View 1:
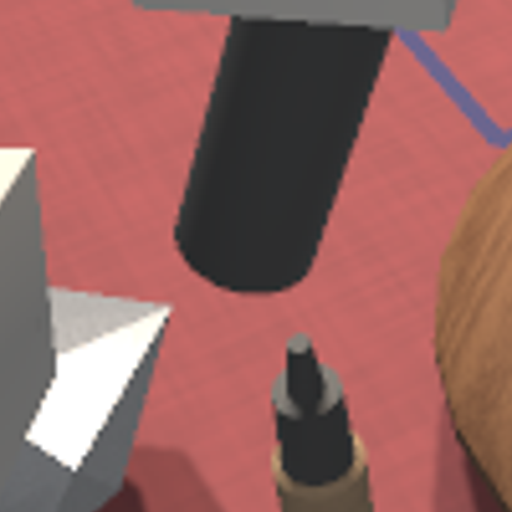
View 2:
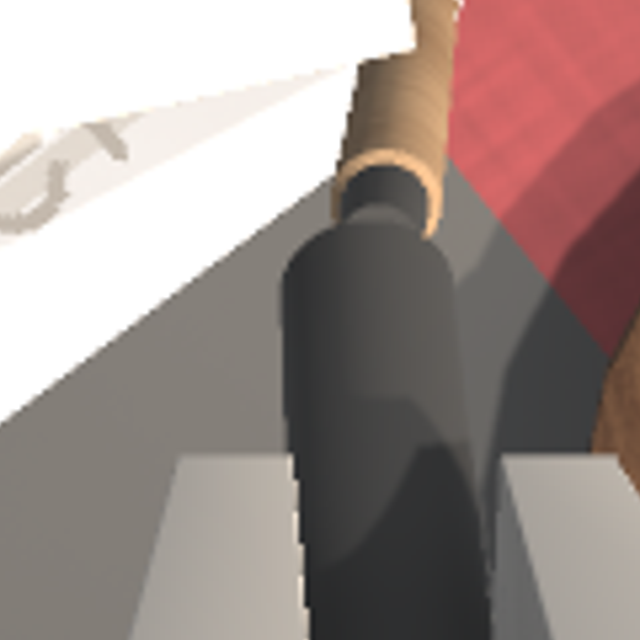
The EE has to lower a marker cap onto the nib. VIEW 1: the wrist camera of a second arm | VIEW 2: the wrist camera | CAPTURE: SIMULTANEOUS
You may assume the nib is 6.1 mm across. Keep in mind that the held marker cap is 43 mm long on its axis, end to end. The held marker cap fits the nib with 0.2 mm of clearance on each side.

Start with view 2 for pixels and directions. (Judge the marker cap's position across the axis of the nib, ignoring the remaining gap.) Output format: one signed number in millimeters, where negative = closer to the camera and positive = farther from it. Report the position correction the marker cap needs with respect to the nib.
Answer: 2.7
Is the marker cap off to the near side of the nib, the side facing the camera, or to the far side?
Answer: near
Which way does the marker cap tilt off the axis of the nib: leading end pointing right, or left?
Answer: Left
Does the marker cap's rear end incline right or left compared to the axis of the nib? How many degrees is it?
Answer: 7.8° right
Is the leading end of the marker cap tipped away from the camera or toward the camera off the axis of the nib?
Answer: Toward
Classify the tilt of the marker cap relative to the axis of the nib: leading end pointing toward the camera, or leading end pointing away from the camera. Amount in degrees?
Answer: 17.8° toward
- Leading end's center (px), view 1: [244, 244]
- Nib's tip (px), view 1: [298, 342]
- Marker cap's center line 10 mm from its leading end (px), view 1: [275, 143]
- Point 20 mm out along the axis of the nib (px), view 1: [266, 153]
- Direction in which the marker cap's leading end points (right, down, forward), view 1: [-0.30, 0.73, 0.61]
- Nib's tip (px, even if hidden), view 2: [374, 273]
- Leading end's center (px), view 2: [366, 286]
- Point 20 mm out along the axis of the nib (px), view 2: [357, 388]
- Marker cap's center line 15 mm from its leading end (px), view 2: [378, 456]
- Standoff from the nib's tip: 10.6 mm
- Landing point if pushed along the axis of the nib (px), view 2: [375, 231]
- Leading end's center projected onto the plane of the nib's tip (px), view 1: [263, 339]
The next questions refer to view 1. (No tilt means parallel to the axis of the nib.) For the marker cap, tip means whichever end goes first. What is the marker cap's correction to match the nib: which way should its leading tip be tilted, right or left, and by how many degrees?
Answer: Right, 19.4 degrees
